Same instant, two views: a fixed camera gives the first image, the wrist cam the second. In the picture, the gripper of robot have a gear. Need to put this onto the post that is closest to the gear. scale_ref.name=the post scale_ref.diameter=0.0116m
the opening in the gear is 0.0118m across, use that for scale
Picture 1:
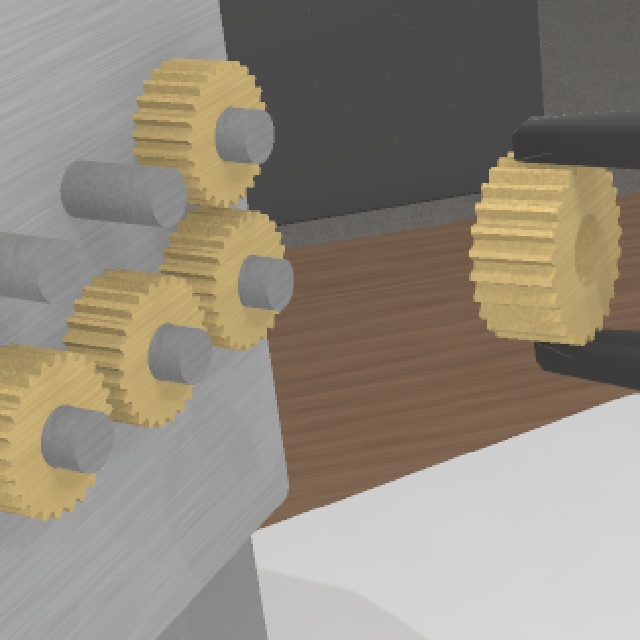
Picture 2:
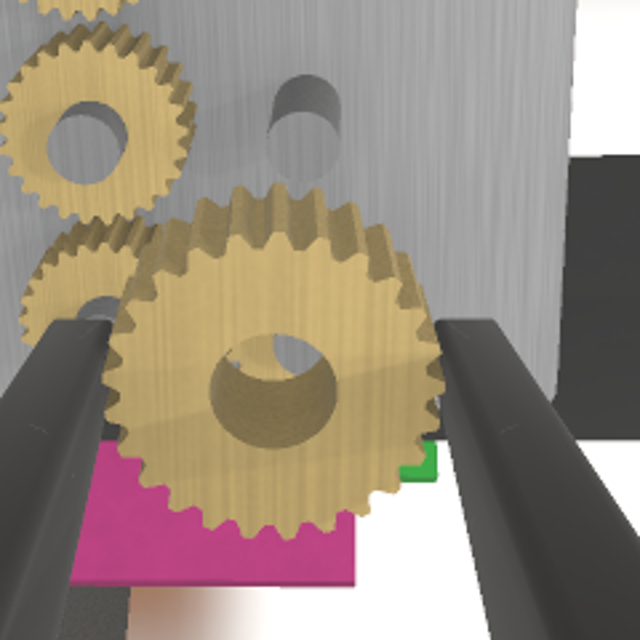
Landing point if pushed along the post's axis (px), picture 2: [299, 119]
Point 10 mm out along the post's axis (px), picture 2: [300, 168]
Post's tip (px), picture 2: [302, 147]
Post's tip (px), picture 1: [169, 197]
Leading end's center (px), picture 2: [273, 328]
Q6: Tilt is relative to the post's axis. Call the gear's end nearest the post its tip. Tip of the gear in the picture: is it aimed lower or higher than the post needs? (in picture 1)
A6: lower
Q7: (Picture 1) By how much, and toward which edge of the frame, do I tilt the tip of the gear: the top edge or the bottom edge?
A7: 2.1° toward the top edge
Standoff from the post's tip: 72.3 mm
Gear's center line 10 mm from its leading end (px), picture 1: [565, 248]
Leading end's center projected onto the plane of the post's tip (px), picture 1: [156, 208]
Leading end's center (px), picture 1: [510, 245]
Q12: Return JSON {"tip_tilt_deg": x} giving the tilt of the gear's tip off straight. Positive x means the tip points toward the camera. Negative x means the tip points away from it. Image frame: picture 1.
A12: {"tip_tilt_deg": -3.1}
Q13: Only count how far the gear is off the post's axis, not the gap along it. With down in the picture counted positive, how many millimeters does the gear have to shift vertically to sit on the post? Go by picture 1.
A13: -2.4 mm
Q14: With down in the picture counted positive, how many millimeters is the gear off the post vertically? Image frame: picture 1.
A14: 2.4 mm
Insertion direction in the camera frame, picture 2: [0.05, -0.36, 0.93]
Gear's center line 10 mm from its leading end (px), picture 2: [273, 372]
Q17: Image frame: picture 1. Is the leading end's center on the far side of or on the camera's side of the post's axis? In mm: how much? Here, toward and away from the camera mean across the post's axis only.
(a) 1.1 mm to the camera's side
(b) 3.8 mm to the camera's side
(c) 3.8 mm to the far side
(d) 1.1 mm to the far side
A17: b
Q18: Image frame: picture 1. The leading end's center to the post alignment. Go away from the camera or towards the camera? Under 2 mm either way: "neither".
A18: Away
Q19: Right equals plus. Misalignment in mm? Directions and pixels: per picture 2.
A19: -1.1 mm
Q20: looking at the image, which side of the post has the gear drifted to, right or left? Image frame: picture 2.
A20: left
